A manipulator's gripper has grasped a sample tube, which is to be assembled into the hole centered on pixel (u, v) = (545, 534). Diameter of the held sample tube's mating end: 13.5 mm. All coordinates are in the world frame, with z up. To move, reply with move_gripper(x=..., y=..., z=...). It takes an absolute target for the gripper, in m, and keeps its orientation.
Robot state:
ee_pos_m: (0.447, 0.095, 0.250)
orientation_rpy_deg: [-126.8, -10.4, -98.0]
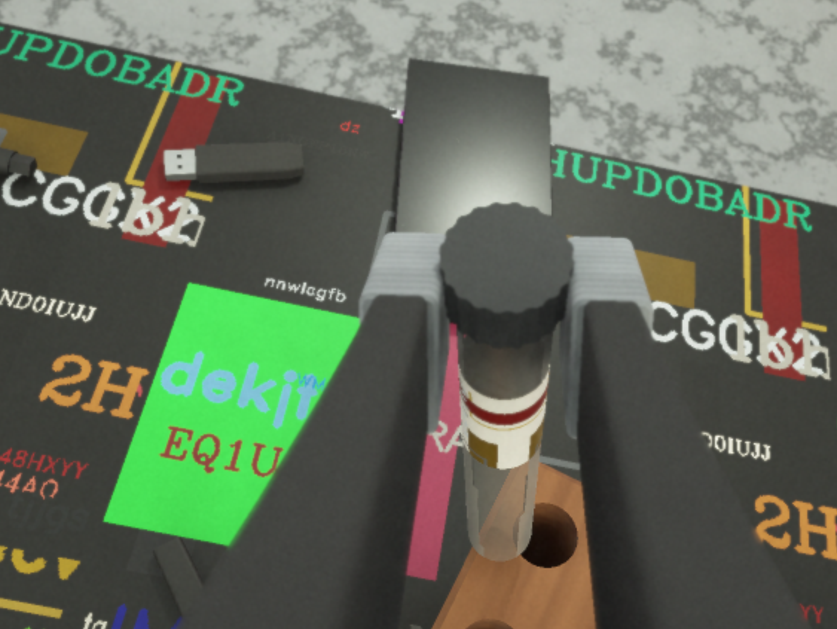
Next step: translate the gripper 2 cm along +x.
move_gripper(x=0.467, y=0.095, z=0.250)
